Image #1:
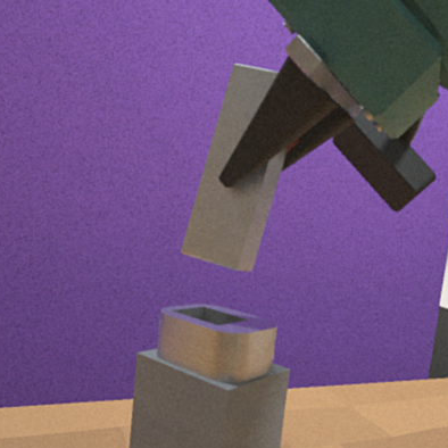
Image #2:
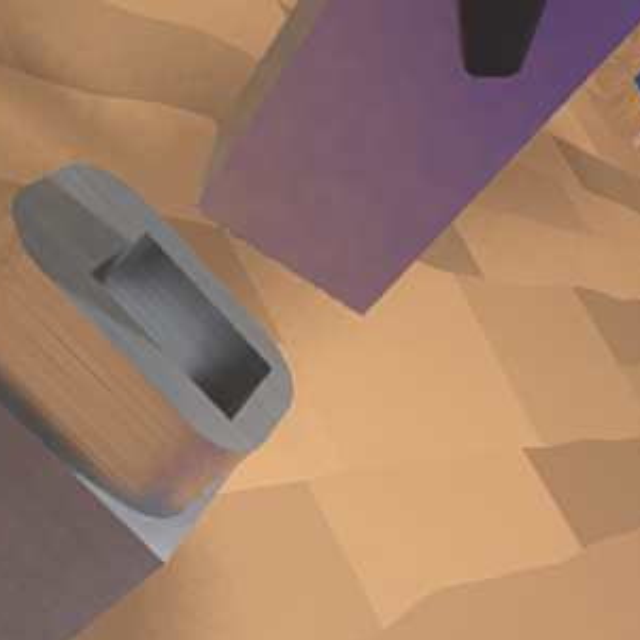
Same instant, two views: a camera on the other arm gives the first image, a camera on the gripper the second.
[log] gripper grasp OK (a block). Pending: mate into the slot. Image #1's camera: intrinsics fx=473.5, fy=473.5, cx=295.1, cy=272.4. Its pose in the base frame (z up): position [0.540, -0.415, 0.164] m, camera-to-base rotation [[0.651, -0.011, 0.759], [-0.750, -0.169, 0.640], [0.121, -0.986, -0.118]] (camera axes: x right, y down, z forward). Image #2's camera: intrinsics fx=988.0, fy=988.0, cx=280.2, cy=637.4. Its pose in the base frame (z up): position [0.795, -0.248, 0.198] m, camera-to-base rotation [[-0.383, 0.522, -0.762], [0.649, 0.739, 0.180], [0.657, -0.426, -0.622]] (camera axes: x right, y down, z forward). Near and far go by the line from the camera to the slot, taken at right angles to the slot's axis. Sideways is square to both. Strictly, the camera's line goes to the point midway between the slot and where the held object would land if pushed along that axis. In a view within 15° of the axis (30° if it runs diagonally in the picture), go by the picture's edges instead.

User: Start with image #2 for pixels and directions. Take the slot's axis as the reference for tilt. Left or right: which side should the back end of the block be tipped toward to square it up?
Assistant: Right
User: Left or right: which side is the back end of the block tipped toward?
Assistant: Left
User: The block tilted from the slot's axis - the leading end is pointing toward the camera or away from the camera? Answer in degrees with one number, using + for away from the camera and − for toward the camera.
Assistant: 9
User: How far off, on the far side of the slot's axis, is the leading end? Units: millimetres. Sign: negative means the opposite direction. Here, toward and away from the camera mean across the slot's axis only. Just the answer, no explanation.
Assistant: -1.2
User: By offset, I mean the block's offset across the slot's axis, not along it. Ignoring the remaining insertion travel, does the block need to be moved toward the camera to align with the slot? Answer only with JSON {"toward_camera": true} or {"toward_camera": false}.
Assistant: {"toward_camera": false}
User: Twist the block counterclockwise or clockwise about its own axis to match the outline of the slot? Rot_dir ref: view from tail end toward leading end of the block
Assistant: clockwise
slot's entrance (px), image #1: (210, 315)
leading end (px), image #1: (216, 263)
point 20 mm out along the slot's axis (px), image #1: (215, 268)
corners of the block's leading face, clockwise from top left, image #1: (183, 253), (199, 256), (249, 271), (236, 270)
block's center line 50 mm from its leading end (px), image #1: (250, 146)
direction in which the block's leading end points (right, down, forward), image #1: [-0.28, 0.96, 0.04]
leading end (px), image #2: (287, 226)
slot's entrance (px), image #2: (187, 324)
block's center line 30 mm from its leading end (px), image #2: (436, 33)
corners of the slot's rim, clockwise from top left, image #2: (89, 272), (146, 231), (272, 368), (230, 421)
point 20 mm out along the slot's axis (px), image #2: (277, 230)
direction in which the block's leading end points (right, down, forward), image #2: [-0.54, 0.39, 0.75]
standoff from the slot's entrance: 22.0 mm
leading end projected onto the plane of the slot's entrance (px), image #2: (187, 330)
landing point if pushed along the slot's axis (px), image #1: (211, 314)
